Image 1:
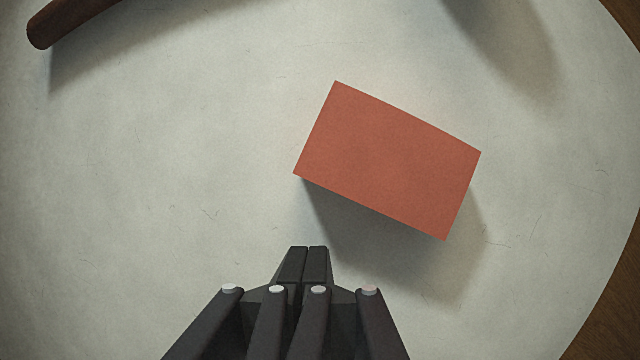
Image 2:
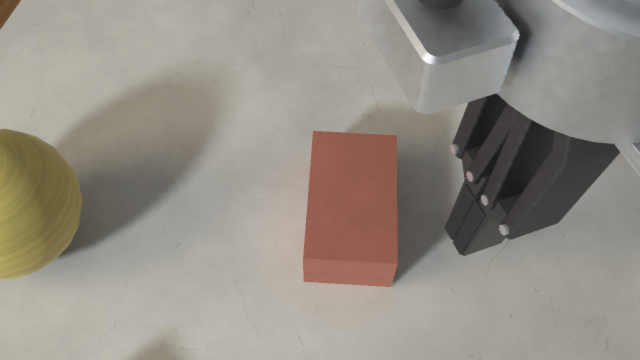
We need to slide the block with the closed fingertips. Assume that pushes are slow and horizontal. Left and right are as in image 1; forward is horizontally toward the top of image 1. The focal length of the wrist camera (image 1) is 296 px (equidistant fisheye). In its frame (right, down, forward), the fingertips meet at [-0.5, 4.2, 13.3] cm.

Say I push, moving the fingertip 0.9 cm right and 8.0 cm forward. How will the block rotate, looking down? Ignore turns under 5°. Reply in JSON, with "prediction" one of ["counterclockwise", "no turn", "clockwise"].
{"prediction": "clockwise"}
